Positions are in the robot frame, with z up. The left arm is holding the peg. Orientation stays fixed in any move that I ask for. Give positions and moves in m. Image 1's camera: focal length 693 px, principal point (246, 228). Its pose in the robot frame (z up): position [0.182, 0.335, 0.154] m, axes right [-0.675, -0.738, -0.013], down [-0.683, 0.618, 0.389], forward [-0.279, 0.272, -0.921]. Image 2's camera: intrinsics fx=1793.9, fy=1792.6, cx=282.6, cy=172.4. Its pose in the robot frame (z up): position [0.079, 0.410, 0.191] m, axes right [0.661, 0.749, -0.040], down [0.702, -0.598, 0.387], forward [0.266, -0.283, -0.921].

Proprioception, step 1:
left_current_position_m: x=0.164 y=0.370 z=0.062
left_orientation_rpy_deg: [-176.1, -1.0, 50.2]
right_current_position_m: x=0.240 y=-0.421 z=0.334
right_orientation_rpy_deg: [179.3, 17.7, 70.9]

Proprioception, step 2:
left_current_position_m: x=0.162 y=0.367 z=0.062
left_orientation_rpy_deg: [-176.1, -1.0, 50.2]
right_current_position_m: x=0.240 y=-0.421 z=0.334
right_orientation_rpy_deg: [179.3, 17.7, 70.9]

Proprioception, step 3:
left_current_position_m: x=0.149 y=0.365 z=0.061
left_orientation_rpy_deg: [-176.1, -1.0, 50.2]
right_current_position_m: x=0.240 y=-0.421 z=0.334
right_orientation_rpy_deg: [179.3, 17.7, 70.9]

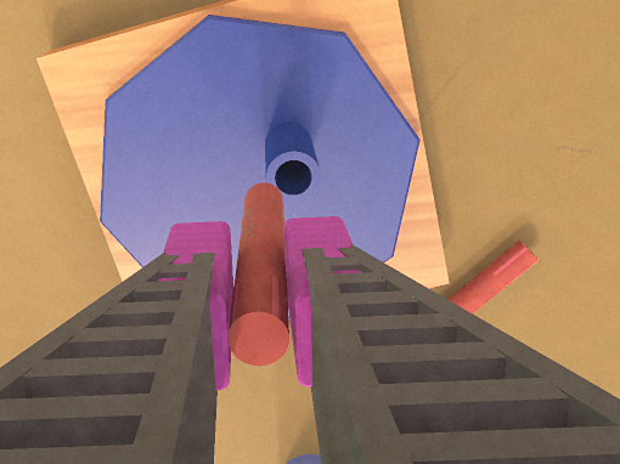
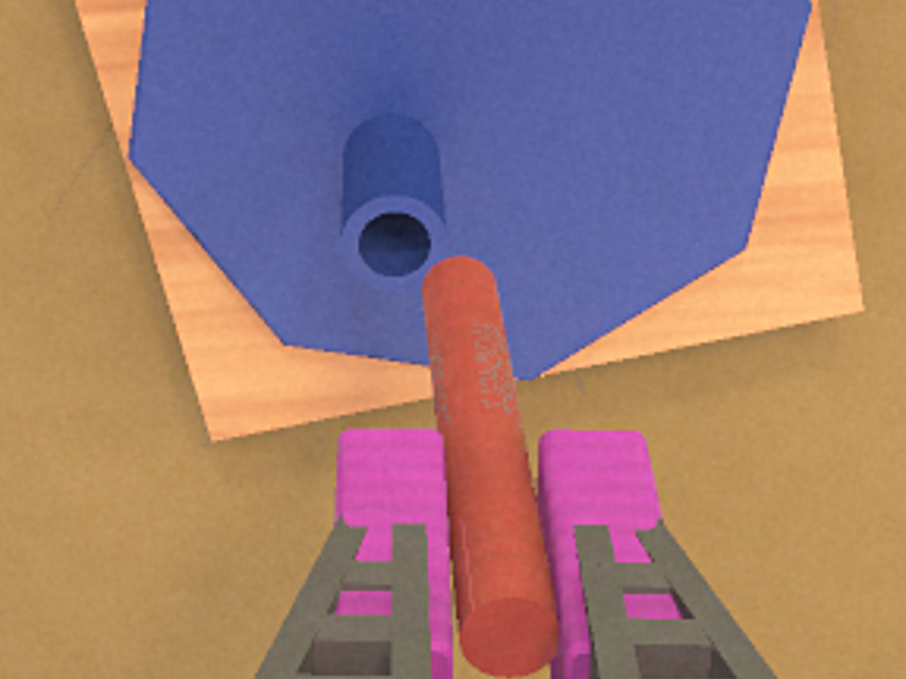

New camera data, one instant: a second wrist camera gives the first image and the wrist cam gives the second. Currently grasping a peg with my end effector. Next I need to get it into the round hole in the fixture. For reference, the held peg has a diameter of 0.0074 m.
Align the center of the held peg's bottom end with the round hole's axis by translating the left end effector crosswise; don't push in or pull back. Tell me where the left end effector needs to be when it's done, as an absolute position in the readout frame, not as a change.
x=0.145 y=0.360 z=0.061
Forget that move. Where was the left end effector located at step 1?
x=0.164 y=0.370 z=0.062
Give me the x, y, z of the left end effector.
x=0.149 y=0.365 z=0.061
